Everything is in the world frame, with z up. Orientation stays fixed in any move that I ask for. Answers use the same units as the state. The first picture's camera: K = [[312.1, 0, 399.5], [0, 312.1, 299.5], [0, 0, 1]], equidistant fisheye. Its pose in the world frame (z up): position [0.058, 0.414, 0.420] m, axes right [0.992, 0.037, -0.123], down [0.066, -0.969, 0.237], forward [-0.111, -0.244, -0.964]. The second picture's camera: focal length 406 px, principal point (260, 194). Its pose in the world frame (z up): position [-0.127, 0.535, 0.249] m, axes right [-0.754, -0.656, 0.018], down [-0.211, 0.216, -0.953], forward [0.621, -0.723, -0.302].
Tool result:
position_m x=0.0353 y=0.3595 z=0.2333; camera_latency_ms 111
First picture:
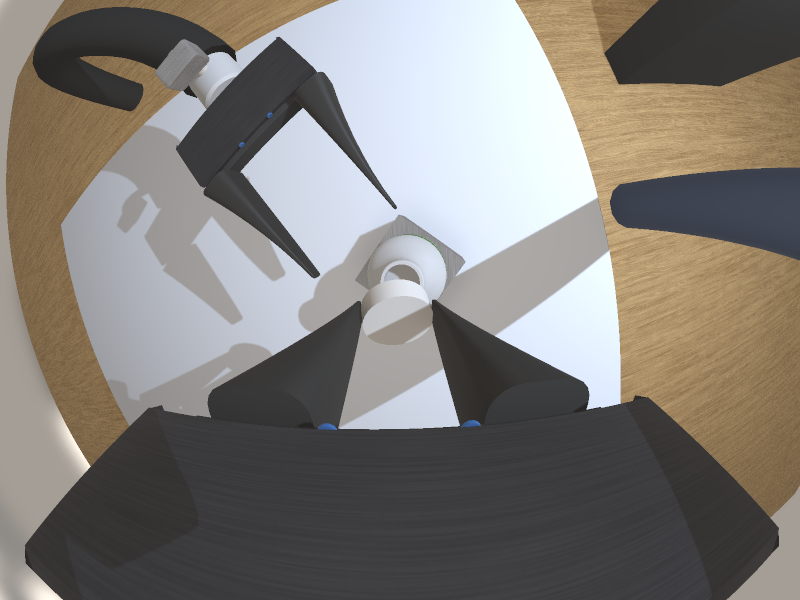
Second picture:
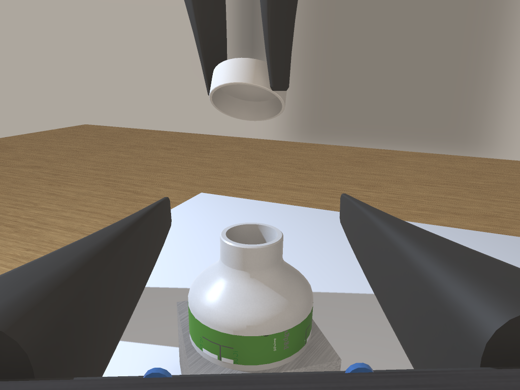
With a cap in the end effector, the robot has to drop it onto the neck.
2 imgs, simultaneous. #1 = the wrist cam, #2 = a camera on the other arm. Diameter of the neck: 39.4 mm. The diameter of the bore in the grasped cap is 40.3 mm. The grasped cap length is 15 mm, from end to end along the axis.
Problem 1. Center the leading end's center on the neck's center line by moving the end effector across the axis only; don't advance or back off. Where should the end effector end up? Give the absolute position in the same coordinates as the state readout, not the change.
x=0.0303 y=0.3595 z=0.2333
